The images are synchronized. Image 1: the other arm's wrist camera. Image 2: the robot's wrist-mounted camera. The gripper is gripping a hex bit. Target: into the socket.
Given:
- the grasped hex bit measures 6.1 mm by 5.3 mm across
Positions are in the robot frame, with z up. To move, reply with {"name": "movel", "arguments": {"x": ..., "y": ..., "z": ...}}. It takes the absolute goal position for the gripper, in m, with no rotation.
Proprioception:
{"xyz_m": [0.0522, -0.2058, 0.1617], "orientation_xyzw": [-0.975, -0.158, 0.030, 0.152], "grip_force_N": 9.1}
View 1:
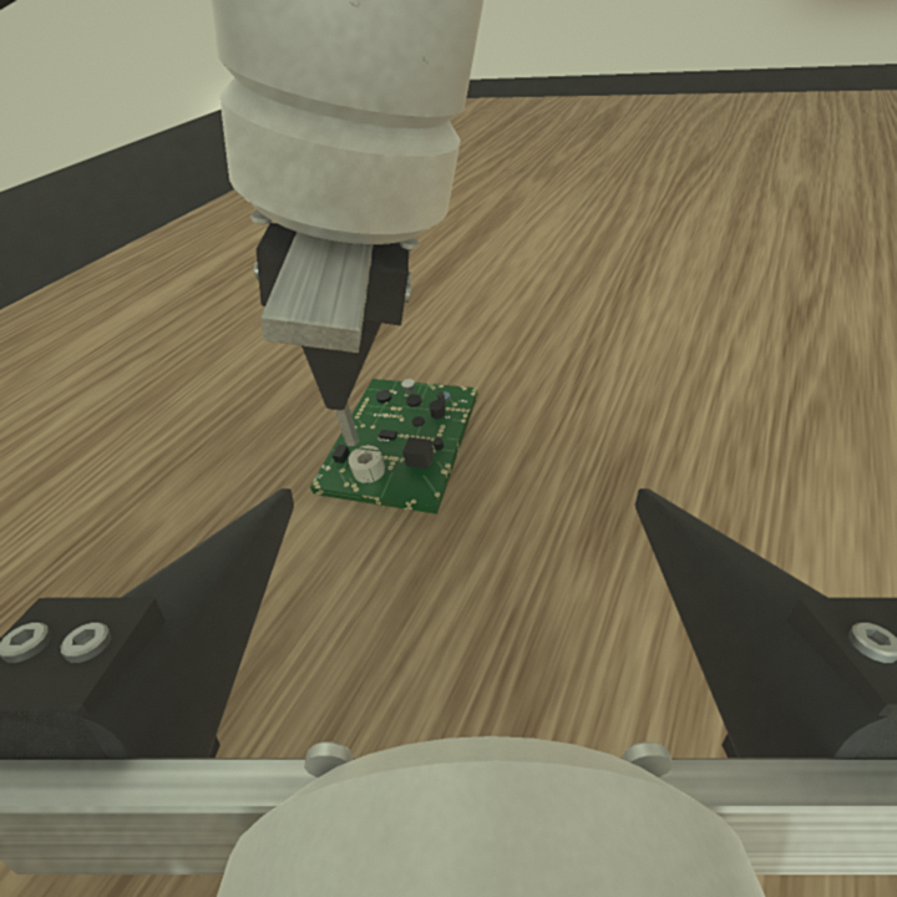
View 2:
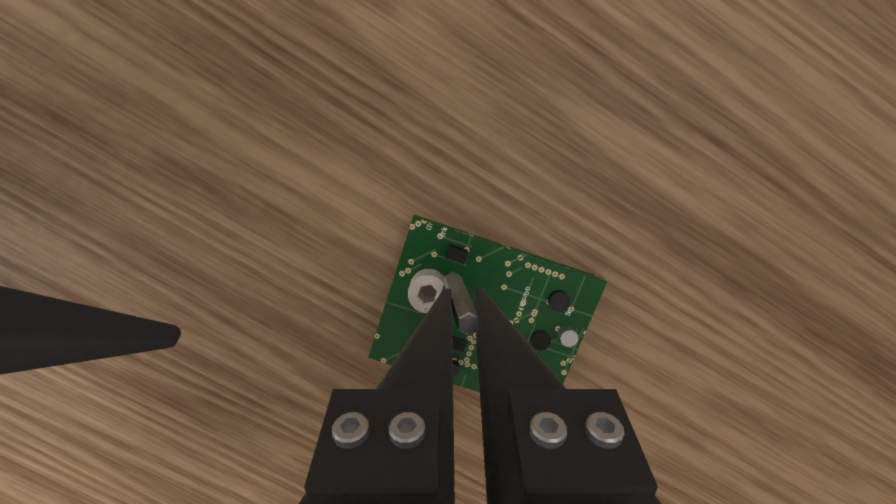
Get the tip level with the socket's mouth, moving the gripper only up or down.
{"name": "movel", "arguments": {"x": 0.0522, "y": -0.2058, "z": 0.1604}}

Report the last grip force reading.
9.1 N
